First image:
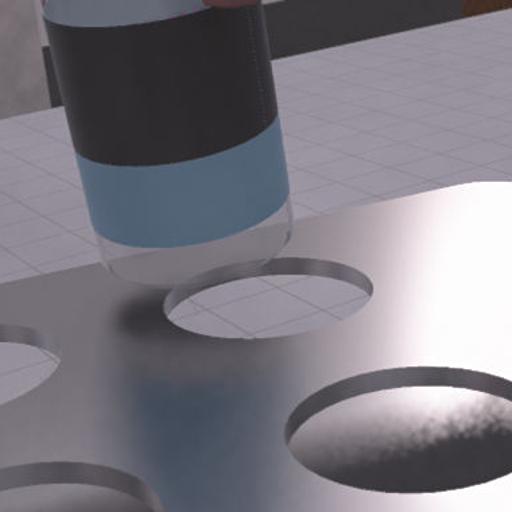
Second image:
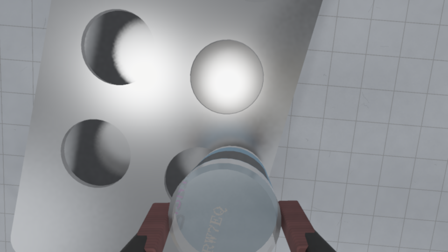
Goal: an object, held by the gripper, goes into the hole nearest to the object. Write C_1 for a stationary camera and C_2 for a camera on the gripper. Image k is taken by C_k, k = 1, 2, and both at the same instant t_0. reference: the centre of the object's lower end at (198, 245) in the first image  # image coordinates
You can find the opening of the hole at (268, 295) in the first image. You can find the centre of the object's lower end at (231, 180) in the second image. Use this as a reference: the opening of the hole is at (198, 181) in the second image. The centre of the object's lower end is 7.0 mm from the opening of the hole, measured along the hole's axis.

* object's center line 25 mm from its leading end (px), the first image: (178, 137)
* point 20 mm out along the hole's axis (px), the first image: (259, 202)
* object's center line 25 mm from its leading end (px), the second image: (229, 191)
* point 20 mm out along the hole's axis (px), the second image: (195, 193)
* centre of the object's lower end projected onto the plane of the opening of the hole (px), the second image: (231, 177)
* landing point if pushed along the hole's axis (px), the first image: (202, 275)
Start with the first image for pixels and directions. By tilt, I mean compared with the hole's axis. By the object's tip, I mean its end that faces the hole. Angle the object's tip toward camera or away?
toward
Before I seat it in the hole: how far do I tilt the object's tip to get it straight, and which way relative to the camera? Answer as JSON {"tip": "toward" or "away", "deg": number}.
{"tip": "toward", "deg": 6}
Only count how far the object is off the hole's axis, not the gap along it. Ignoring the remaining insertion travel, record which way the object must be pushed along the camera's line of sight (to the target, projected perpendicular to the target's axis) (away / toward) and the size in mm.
Toward, 15 mm
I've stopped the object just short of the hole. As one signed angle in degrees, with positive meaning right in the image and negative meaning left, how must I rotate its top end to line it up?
4°
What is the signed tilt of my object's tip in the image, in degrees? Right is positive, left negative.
4°
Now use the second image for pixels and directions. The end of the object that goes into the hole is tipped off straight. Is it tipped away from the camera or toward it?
away
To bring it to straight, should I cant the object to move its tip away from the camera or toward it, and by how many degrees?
Tip toward the camera, 6°
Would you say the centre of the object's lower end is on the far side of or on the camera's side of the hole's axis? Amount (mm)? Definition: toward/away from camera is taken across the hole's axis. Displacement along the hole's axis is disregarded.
camera's side, 5 mm
